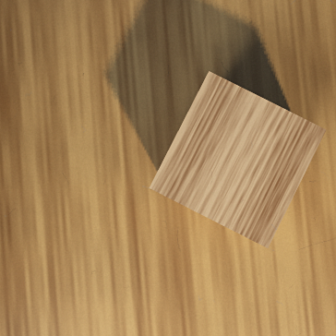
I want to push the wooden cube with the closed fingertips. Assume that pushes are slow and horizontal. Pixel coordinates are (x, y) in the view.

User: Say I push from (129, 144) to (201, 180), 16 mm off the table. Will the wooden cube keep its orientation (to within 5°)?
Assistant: No.

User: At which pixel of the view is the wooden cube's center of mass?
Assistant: (235, 160)

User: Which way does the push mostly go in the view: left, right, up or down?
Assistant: right
